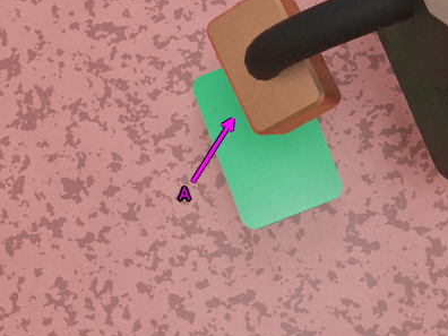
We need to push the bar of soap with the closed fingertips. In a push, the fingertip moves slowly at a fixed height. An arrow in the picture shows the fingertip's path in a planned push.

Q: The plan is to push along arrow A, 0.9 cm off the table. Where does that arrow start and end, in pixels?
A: From (193, 180) to (232, 119)

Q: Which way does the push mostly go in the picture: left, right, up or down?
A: up

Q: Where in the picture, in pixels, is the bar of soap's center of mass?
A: (267, 140)

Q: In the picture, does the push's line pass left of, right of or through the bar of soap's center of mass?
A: Left of it

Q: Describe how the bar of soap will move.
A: It slides, and turns clockwise by about 20° (seen from above).
